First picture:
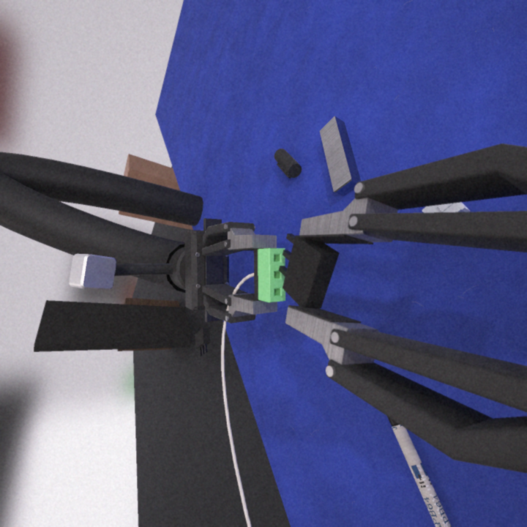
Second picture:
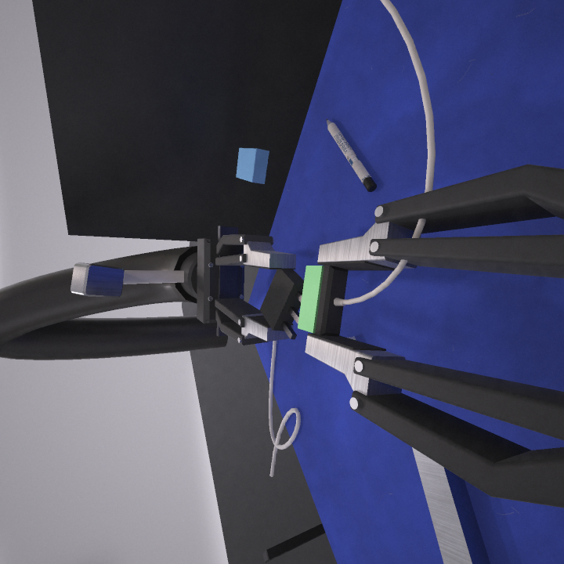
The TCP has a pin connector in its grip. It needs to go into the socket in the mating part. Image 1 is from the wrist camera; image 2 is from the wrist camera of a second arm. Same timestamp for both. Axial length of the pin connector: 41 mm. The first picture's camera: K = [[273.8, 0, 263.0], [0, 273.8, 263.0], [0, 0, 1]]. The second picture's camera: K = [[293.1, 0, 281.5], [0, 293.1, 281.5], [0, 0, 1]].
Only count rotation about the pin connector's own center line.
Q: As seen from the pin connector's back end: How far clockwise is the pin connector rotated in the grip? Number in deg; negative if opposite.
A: -11.7
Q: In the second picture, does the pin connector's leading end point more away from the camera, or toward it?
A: Toward
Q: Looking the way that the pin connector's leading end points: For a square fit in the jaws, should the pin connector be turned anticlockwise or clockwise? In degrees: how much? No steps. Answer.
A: Clockwise, 11.7°
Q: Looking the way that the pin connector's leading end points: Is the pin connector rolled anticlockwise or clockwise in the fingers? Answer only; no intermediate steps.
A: Anticlockwise
